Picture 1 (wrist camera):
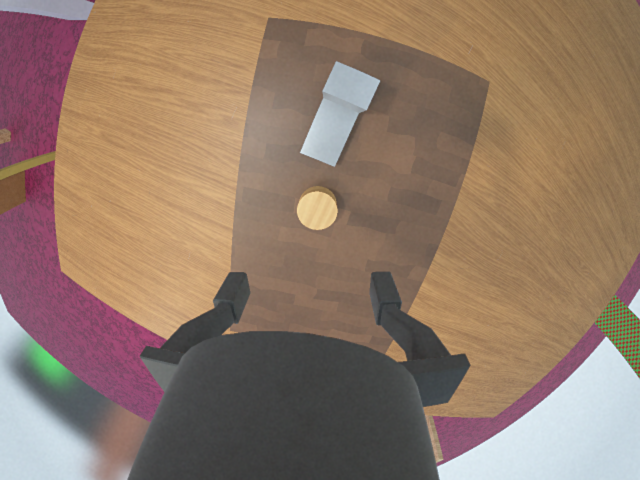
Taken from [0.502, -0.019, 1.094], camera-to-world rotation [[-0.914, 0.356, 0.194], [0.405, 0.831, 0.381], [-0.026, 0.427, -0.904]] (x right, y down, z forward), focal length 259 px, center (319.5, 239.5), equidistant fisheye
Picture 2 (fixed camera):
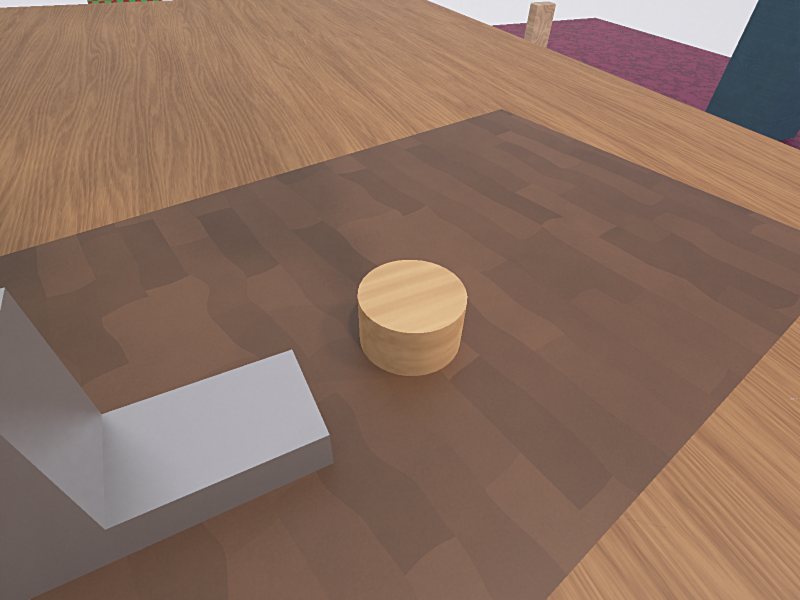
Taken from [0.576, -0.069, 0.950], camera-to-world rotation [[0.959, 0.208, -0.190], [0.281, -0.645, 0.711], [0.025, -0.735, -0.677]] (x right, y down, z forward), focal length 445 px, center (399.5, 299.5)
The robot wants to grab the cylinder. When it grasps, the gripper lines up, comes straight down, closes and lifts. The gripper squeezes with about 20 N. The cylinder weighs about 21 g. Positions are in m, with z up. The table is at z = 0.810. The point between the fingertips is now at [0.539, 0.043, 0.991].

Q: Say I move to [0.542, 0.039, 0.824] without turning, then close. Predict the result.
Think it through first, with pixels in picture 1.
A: Open fingertips: [286, 191] and [342, 190]
Their height above the table: 0.014 m
Way in: clear.
The fingers overlap it by 0.011 m from their tips.
They meet a corner or a slope.
That's too steep for friction to hold.
Answer: It slips out as the fingers close.

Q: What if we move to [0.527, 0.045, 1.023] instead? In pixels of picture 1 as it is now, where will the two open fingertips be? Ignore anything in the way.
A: [256, 324] and [411, 322]

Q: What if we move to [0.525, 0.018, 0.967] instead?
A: [259, 211] and [373, 209]

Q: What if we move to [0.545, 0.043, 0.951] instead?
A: [257, 250] and [352, 249]

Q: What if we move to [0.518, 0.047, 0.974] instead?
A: [293, 258] and [404, 257]
